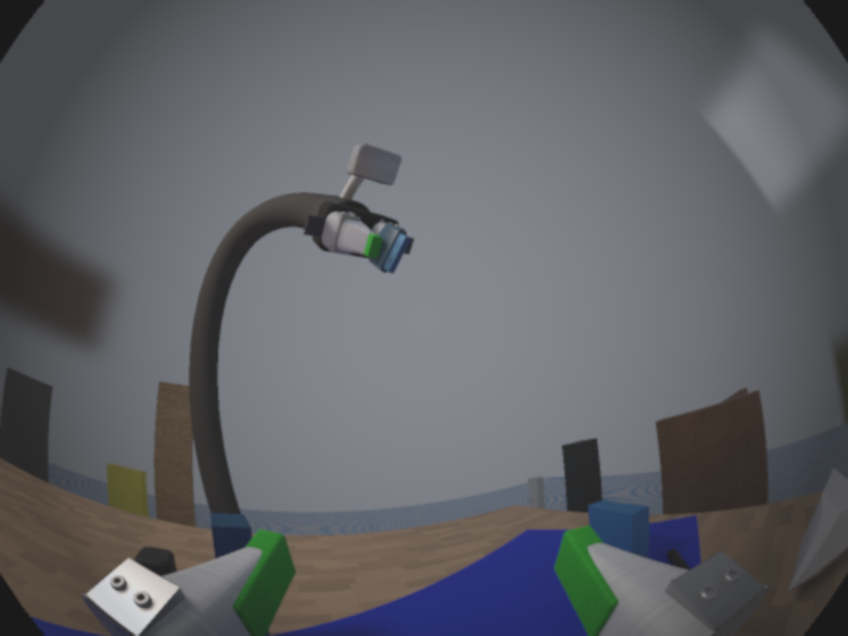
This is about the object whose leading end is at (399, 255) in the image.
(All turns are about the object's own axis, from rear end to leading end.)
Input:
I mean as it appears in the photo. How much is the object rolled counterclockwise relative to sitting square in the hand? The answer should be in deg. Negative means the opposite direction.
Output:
-10
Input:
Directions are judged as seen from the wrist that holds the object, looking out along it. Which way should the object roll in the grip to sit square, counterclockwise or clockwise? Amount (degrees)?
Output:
10° clockwise
